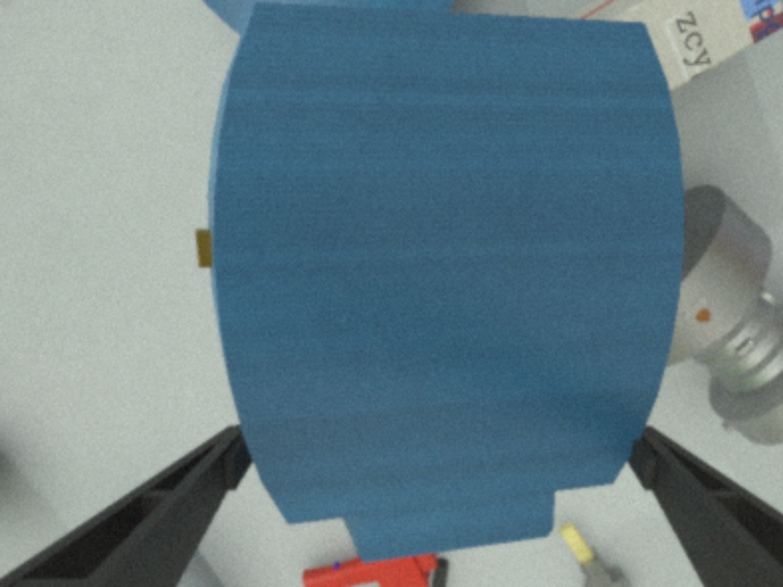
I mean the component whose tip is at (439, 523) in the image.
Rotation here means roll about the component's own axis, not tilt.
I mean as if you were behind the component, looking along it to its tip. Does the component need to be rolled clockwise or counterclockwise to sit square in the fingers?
Clockwise

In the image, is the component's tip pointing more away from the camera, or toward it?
Away
